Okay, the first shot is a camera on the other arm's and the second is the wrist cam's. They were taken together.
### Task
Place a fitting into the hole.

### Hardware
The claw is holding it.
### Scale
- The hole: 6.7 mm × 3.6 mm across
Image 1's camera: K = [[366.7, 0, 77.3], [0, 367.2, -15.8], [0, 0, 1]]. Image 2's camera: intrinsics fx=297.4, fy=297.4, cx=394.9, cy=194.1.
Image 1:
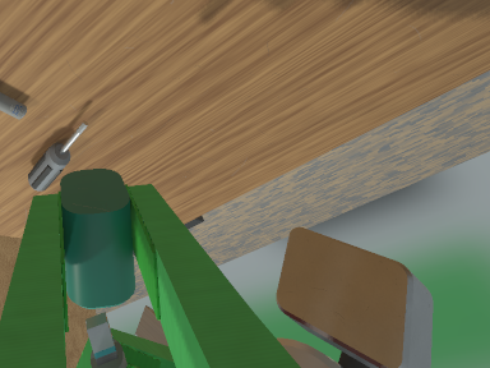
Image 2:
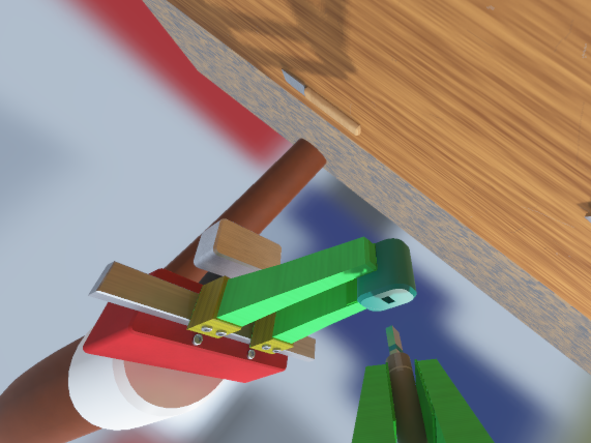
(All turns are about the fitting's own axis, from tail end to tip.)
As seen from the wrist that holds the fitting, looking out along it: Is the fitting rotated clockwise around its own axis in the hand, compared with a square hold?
No
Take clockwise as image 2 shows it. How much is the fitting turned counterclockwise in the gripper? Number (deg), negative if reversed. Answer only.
28
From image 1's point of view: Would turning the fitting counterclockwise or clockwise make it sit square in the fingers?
Counterclockwise
